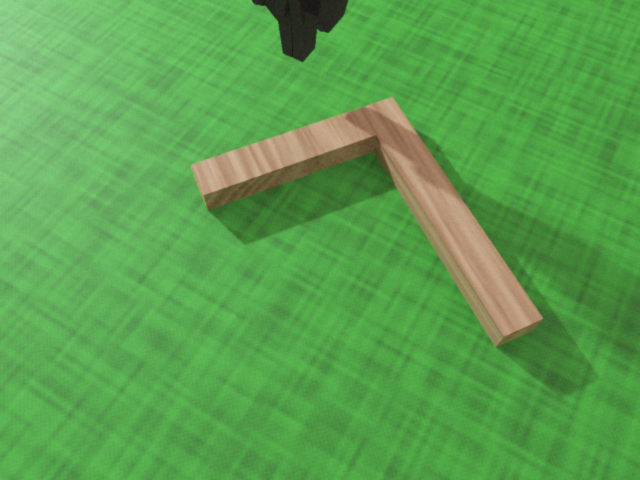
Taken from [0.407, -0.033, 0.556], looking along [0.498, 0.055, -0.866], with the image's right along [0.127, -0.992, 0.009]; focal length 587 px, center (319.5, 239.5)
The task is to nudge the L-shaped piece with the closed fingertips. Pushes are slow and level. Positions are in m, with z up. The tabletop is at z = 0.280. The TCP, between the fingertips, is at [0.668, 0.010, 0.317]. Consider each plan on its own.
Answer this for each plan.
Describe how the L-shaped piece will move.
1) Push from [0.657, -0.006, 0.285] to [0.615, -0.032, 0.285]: It slides along with almost no turn.
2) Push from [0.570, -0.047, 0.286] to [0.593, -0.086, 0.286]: It slides, and turns counterclockwise by about 15° (seen from above).
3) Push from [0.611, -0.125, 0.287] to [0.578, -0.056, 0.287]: It slides, and turns clockwise by about 20° (seen from above).
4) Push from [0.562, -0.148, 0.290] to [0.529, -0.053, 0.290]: It slides, and turns clockwise by about 35° (seen from above).
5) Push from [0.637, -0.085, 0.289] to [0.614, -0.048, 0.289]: It slides, and turns counterclockwise by about 15° (seen from above).
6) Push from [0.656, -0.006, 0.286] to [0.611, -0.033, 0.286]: It slides along with almost no turn.
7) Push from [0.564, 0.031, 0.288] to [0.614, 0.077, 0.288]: It slides, and turns clockwise by about 15° (seen from above).
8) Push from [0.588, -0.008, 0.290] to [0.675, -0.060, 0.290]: It slides, and turns clockwise by about 35° (seen from above).
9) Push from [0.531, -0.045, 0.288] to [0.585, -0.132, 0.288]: It slides, and turns counterclockwise by about 35° (seen from above).
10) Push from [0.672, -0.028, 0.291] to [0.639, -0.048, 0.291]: It slides, and turns clockwise by about 15° (seen from above).
